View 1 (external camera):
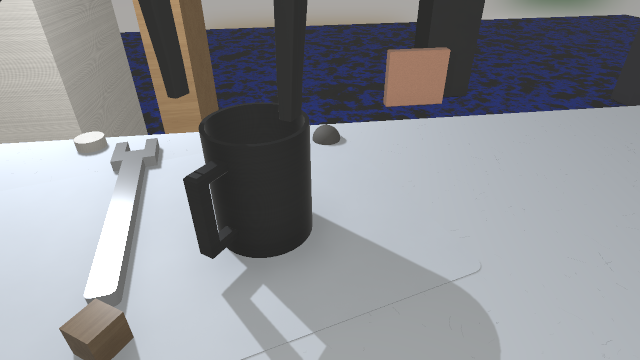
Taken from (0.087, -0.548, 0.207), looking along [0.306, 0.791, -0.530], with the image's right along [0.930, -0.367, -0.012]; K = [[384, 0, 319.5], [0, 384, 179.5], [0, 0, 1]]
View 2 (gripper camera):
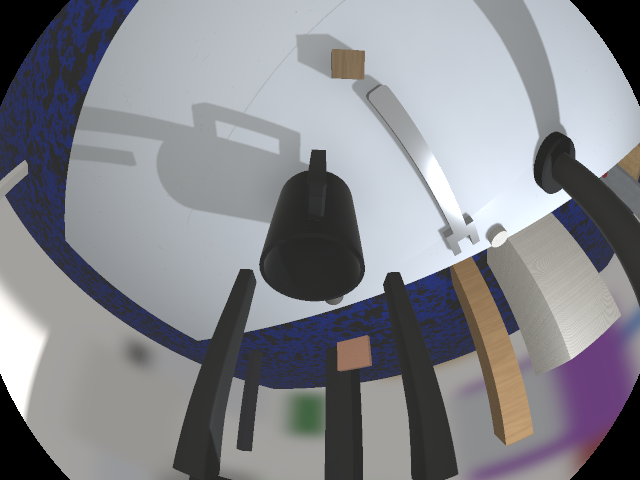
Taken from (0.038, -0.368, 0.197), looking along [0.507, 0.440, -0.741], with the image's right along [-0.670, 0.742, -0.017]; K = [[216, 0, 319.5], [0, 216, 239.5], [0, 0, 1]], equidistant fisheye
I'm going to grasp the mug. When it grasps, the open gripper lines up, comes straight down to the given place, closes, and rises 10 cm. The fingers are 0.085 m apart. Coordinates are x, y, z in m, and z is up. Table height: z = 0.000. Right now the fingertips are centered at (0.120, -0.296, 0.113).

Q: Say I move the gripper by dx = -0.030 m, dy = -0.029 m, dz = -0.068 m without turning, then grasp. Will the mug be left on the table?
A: No

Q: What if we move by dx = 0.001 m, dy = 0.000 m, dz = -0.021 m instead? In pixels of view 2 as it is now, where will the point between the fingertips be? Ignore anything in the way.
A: (319, 255)

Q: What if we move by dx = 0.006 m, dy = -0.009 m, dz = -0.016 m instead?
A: (305, 258)
